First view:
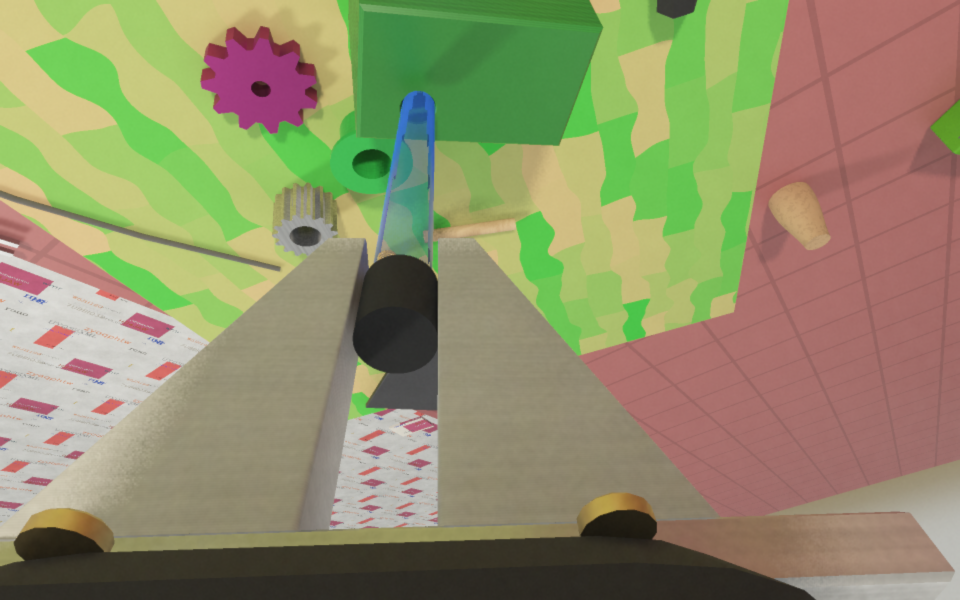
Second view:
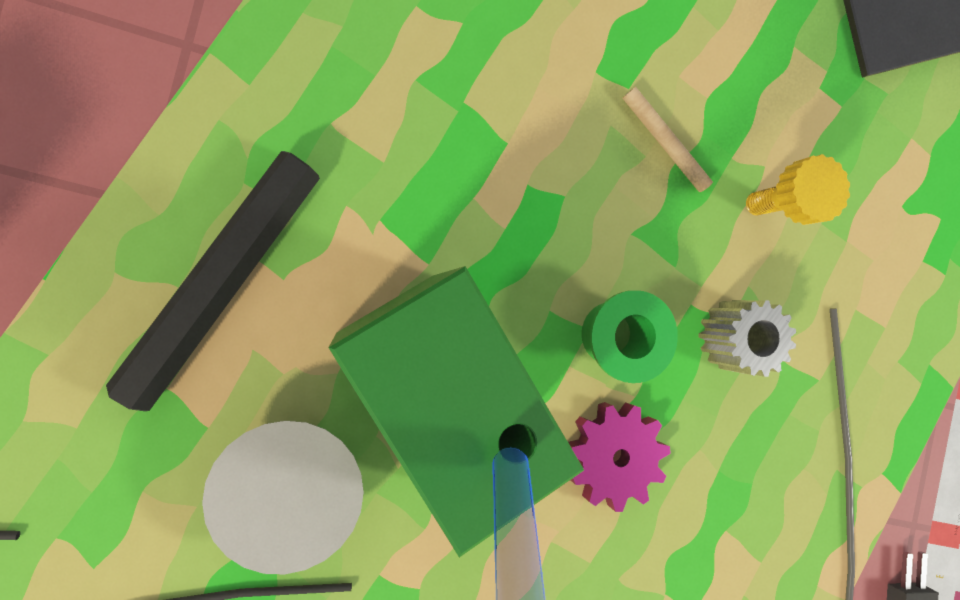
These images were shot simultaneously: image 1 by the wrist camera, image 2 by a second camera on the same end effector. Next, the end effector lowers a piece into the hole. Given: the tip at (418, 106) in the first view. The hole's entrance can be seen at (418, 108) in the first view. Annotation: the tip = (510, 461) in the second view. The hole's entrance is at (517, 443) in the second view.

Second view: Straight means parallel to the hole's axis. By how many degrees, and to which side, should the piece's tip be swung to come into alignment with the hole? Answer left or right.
12 degrees, left
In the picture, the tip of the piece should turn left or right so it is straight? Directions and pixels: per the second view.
left
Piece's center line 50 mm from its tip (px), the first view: (411, 178)
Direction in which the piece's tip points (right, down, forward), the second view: [0.01, -0.31, 0.95]
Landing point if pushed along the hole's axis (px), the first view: (416, 94)
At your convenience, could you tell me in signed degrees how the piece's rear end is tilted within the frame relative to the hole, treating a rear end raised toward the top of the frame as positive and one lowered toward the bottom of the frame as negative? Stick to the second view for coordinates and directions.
-18°
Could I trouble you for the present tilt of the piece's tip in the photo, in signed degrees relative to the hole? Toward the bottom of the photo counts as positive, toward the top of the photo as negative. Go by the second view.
-18°
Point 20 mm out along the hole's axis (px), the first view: (426, 155)
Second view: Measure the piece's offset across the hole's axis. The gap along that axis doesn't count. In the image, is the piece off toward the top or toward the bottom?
Bottom
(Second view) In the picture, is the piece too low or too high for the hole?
It's too low in the picture.
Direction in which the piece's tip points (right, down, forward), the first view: [-0.06, -0.56, 0.82]
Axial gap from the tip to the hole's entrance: 0.0053 m
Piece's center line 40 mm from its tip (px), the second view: (519, 585)
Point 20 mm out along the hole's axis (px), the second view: (541, 465)
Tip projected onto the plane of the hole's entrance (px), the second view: (505, 456)
